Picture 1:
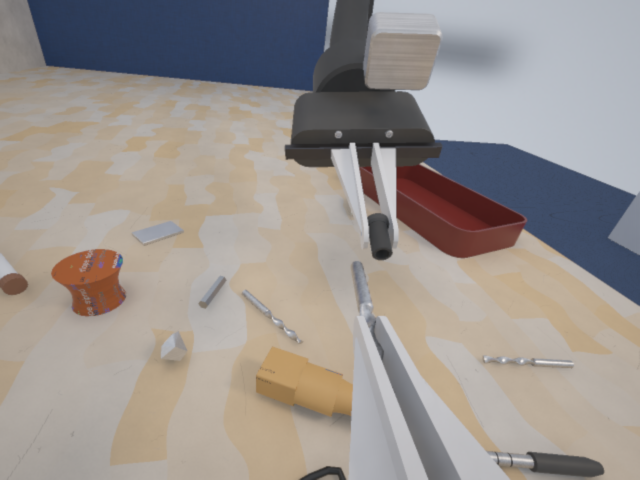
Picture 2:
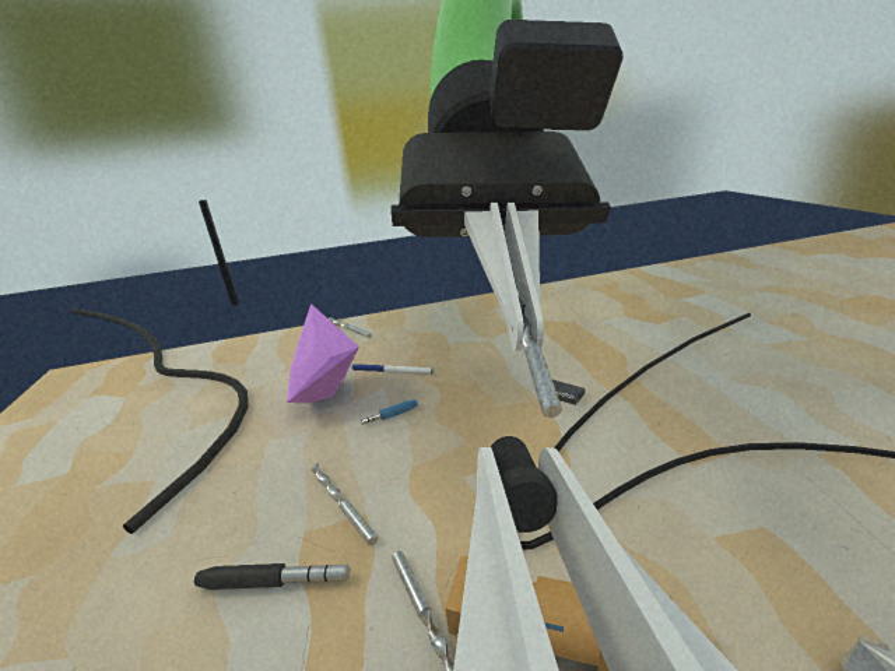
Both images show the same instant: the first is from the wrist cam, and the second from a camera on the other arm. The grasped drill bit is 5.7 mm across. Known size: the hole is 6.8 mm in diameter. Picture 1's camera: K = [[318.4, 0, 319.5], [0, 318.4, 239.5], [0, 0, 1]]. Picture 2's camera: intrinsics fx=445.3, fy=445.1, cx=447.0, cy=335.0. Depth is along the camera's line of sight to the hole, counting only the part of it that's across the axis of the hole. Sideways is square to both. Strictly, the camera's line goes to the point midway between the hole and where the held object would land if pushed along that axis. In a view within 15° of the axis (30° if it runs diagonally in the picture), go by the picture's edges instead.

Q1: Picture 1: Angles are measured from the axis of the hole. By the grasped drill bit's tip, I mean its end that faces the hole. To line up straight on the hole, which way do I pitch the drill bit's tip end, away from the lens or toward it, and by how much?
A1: Toward the lens, 21°
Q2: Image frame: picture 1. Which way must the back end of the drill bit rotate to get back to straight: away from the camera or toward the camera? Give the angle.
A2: Away from the camera, 21°
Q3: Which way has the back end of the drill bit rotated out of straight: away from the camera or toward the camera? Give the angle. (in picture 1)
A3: Toward the camera, 21°
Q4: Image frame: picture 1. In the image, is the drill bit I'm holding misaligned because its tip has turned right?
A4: No
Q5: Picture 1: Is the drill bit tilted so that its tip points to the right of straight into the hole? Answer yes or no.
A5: no
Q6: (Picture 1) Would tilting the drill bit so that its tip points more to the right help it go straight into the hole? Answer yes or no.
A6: yes
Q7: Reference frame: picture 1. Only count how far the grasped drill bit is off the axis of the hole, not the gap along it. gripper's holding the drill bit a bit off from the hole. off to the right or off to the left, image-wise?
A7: to the left
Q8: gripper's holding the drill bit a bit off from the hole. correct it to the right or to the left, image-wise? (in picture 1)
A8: to the right
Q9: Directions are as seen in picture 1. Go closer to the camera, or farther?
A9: Farther.
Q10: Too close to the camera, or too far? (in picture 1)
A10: Too close.
